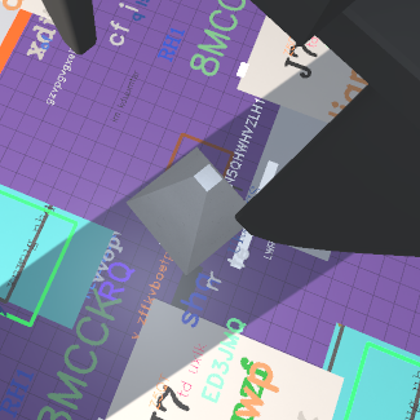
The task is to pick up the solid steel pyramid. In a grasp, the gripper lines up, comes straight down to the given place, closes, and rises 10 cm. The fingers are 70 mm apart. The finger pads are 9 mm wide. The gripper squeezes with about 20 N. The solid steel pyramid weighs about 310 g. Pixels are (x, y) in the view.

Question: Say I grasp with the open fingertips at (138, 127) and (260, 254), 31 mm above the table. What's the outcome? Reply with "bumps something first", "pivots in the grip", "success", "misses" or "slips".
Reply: success
